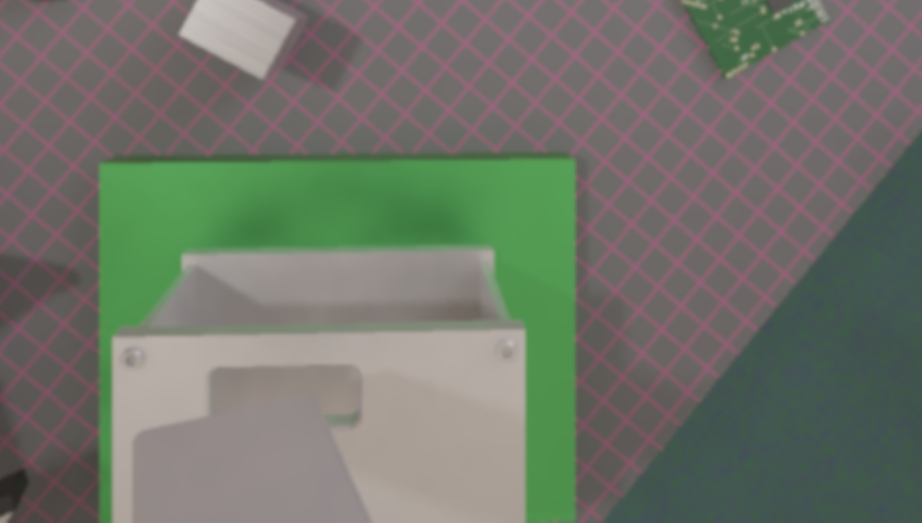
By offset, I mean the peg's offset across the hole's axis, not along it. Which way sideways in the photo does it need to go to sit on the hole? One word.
right
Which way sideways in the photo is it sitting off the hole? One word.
left
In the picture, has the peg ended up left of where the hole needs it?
Yes
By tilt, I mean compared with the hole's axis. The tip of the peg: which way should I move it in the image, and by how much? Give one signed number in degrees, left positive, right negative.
-19°
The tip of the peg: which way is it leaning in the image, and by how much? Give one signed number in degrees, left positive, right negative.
19°
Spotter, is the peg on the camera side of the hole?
Yes
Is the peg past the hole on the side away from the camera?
No
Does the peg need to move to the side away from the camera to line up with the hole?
Yes
